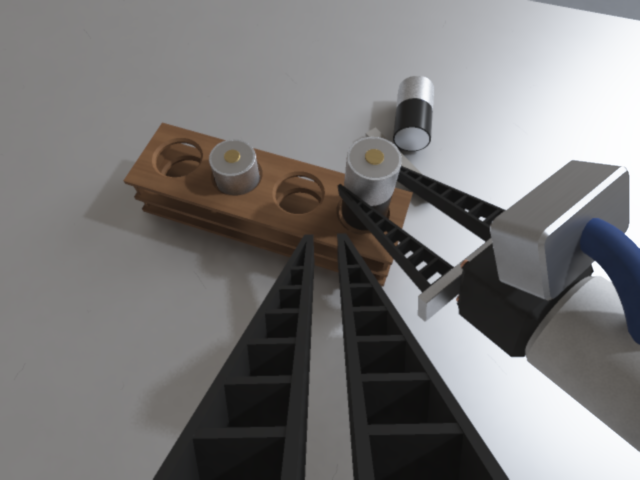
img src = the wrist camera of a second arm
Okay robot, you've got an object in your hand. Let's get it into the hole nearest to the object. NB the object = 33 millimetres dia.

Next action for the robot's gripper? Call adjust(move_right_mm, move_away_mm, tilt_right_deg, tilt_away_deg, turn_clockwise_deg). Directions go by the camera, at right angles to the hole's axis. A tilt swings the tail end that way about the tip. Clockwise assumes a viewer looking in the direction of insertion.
adjust(-0.6, 0.4, 0, 0, 0)
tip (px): (364, 210)
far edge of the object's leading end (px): (367, 192)
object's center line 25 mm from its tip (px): (367, 191)
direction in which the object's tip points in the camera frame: [-0.01, 0.47, 0.88]
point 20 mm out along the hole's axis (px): (366, 196)
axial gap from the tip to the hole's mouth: 2 mm
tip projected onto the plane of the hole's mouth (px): (363, 212)
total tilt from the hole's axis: 0°
